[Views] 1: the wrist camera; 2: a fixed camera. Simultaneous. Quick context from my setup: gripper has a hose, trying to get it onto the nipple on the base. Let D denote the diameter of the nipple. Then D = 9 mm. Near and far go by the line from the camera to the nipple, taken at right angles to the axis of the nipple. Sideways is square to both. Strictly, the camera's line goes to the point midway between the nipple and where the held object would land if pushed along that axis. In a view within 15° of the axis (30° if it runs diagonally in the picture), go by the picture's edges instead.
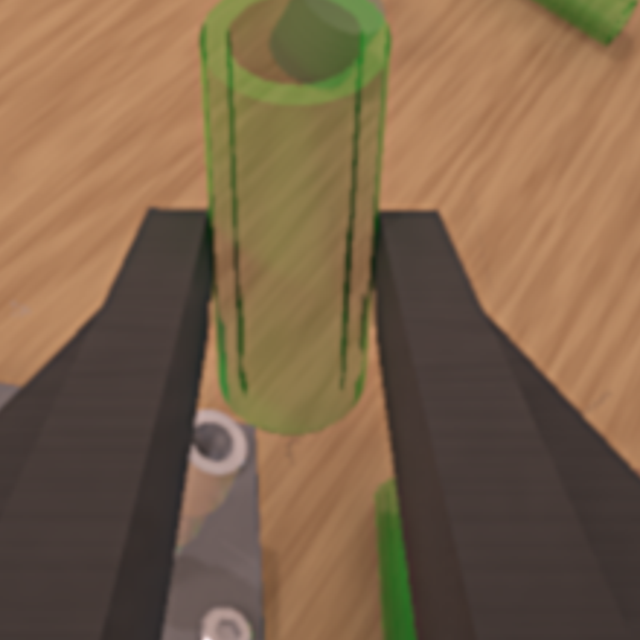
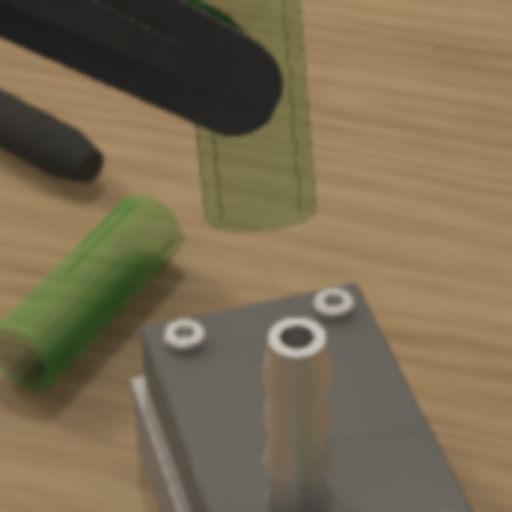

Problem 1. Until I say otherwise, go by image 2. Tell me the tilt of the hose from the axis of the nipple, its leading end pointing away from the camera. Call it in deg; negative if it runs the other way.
-23
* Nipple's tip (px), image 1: (213, 441)
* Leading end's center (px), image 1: (292, 372)
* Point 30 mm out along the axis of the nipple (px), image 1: (339, 271)
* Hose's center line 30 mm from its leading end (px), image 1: (294, 134)
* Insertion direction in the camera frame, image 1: [-0.41, 0.63, 0.66]
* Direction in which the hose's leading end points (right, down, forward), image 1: [-0.02, 0.71, 0.71]
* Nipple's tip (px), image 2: (297, 337)
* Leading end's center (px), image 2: (261, 215)
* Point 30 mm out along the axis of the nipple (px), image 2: (295, 141)
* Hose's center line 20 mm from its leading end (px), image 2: (245, 45)
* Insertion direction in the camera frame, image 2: [0.01, 0.74, 0.67]
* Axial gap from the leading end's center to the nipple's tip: 20.0 mm
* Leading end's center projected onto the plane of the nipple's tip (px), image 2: (264, 342)
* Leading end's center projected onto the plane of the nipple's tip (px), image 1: (210, 478)
